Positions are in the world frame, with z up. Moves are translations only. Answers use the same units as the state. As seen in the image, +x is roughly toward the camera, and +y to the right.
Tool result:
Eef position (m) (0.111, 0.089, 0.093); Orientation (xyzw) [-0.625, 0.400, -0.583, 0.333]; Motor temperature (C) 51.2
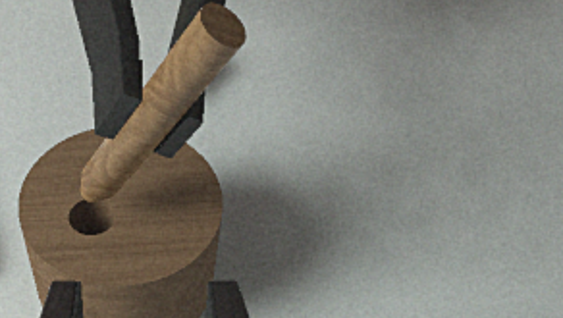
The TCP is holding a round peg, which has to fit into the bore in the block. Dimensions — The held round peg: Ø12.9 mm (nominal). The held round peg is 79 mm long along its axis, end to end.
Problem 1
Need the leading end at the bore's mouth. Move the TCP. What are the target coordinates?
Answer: (0.111, 0.088, 0.081)

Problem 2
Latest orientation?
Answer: [-0.625, 0.400, -0.583, 0.333]
